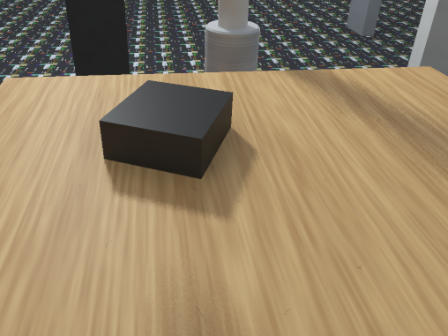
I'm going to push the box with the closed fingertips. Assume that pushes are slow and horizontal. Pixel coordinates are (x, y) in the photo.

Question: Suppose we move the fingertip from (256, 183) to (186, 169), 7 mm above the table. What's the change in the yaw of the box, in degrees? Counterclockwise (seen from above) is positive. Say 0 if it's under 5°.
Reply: -22
